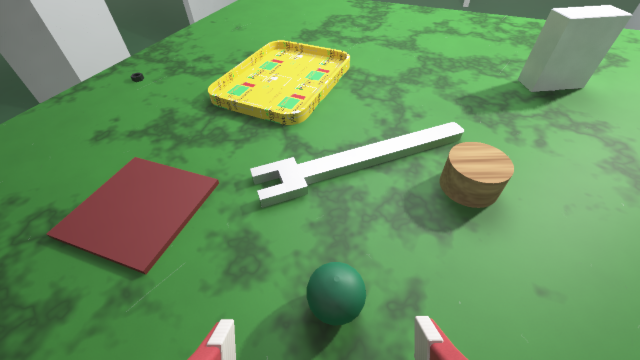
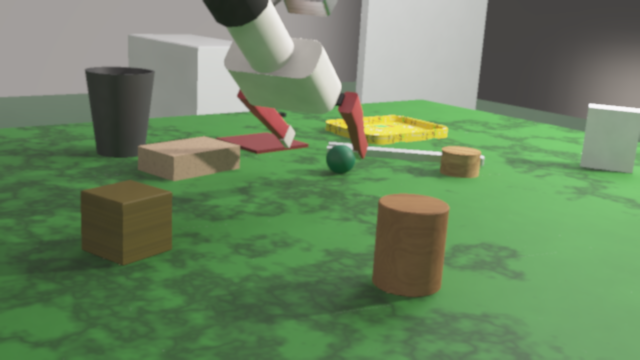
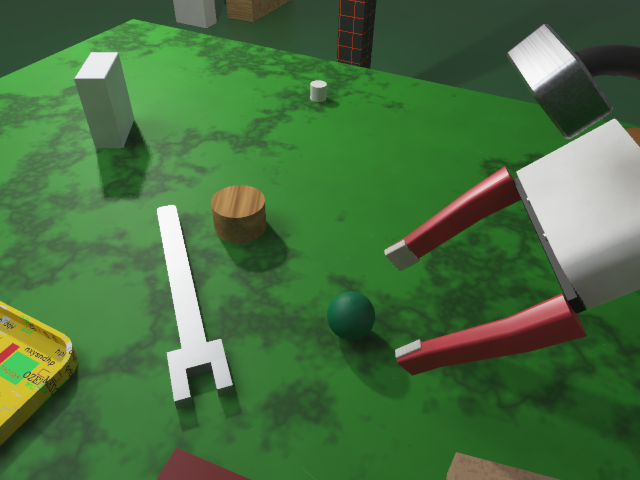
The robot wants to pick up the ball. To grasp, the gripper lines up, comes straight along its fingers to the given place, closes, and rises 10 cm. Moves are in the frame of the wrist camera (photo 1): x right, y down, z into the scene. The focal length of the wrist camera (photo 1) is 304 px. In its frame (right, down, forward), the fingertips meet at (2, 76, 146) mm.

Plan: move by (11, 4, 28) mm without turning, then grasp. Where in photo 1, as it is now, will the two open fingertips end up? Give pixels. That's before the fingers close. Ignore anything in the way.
(268, 321) and (418, 318)

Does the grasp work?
No.
